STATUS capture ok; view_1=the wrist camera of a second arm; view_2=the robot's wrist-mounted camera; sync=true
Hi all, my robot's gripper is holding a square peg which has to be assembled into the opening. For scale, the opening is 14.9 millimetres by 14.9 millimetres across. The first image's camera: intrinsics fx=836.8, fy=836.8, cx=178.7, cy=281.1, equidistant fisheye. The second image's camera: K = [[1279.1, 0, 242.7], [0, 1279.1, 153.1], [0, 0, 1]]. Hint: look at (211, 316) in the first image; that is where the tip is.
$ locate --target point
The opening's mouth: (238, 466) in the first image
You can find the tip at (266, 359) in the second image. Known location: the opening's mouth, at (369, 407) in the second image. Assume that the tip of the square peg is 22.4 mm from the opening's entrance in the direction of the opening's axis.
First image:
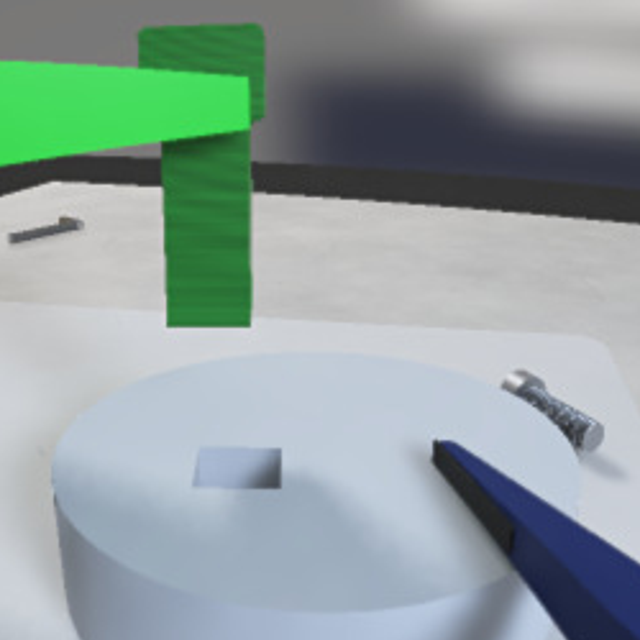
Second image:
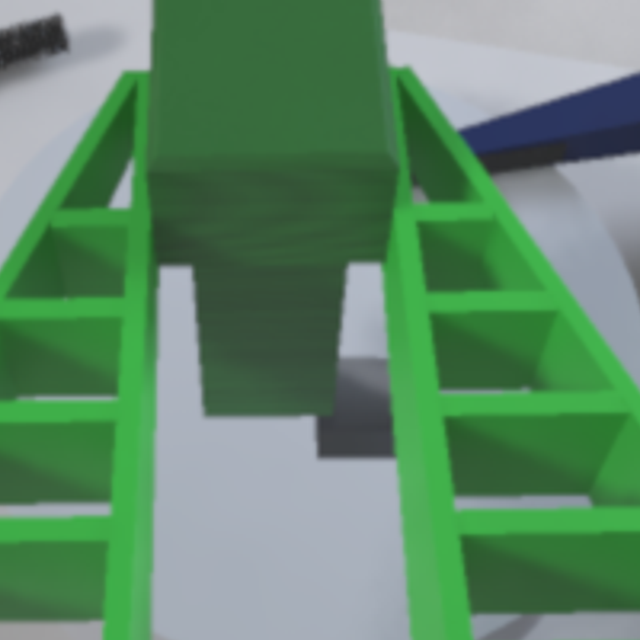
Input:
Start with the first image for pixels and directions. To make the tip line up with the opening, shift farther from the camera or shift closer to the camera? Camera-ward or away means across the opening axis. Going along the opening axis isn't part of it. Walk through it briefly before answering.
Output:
The first image: tip at (211, 316), opening at (238, 466)
The second image: tip at (266, 359), opening at (369, 407)
Let g be the gap along the axis, d the offset away from the first image's camera, and s the offset to the right in the first image
s ≈ -4.3 mm
In the first image it looks 27.3 mm out along the axis: 0.87 g + 0.48 d + 0.01 s = 27.3
In the second image it looks -13.0 mm across the axis (right is positive): -0.92 d - 0.39 s = -13.0
Solving: g = 22.6 mm, d = 16.0 mm
Answer: Closer
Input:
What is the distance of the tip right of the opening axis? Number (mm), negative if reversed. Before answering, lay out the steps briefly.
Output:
Tip at (211, 316), opening at (238, 466)
Gap along the axis ≈ 22.4 mm
Pushed straight in, it lands at (214, 427)
Its miss has a component of 23.5 px left
Scale that way ≈ 5.47 px/mm
Offset = 23.5 / 5.47 = 4.3 mm
Answer: -4.3
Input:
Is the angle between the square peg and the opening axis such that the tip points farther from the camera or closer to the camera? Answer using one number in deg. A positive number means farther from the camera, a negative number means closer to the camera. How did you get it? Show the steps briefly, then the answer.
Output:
If it were straight, the square peg would be seen about 71° from end-on
It's seen about 75° from end-on
Its rear end leans 75 - 71 = 4° farther from the camera, so its tip points closer to the camera
Answer: -4
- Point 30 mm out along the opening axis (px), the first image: (236, 303)
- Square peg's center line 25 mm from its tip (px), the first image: (208, 179)
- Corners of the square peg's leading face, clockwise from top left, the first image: (176, 306), (253, 306), (250, 327), (166, 327)
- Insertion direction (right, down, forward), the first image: [0.03, 0.96, 0.28]
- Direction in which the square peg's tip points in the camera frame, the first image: [0.03, 0.98, 0.21]
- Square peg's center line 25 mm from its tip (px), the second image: (267, 240)
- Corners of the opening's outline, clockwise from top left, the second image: (311, 356), (419, 358), (430, 460), (316, 458)
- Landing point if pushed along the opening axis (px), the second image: (254, 442)
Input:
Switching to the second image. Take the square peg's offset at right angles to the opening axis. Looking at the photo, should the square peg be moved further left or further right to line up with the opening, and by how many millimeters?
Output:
Further right, 13.8 mm
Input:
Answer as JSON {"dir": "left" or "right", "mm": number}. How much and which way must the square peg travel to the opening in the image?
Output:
{"dir": "right", "mm": 13.8}
